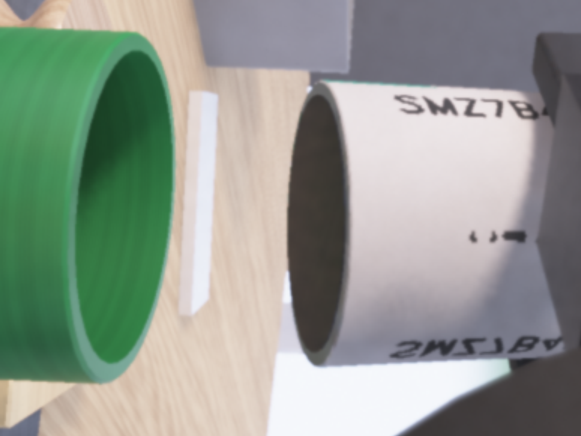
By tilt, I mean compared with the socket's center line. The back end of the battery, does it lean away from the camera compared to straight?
Yes
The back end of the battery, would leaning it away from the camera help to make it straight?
No
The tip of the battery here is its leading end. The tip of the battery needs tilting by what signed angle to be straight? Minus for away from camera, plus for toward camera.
-17°
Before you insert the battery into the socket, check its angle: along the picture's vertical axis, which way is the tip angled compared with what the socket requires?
Down
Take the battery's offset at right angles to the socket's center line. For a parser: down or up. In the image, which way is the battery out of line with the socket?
down
